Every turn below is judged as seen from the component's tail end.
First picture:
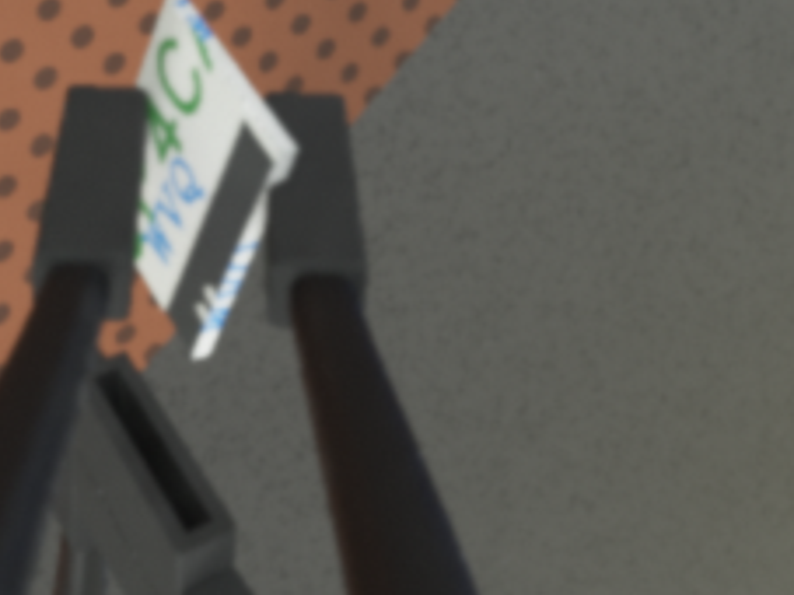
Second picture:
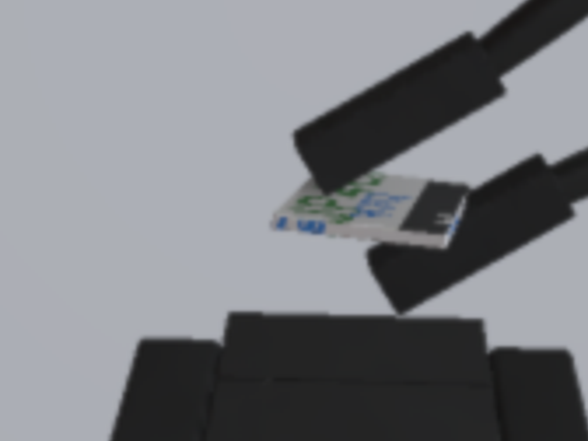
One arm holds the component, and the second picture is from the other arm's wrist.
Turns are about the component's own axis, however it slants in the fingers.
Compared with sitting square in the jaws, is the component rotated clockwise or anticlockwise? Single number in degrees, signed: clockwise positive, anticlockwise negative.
-32
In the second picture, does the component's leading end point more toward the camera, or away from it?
toward
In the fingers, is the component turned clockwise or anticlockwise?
anticlockwise
